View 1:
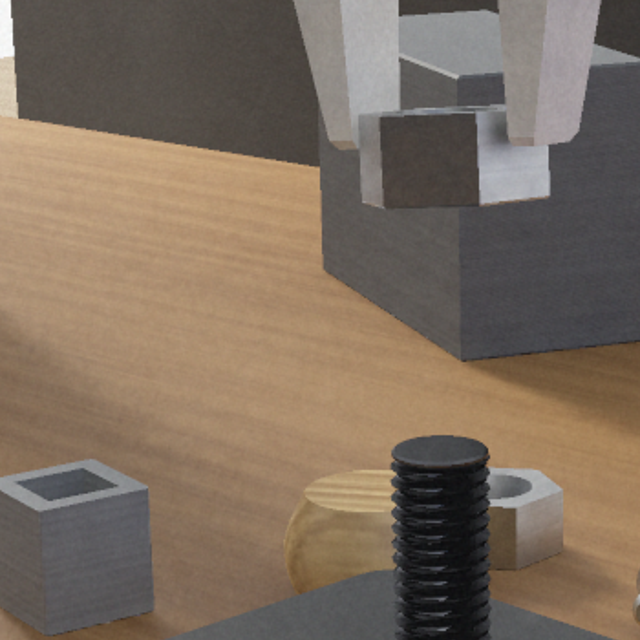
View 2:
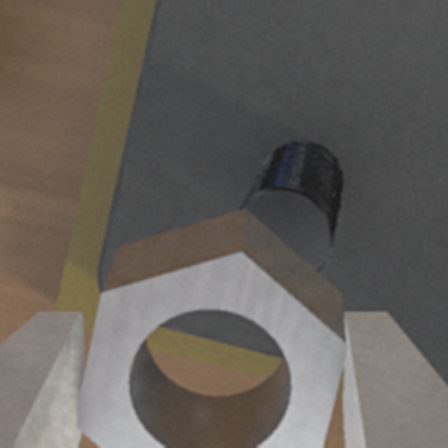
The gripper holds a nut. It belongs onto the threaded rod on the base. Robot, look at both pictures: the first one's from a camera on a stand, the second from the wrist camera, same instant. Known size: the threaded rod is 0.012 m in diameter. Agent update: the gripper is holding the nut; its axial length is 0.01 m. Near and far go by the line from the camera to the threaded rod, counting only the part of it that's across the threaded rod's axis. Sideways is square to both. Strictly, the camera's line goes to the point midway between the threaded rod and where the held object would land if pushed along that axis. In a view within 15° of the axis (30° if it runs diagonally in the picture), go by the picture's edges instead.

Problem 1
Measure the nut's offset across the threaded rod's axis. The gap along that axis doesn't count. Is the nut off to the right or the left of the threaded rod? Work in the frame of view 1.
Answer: It's off to the right.
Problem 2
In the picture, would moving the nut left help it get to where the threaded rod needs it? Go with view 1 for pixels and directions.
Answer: Yes
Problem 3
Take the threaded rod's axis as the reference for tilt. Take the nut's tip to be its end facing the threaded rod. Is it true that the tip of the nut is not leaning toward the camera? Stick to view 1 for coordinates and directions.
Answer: No
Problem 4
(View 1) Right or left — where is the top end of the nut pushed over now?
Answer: It is pushed over to the left.
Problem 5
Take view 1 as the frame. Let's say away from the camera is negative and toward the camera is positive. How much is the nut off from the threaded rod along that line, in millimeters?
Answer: +1.5 mm
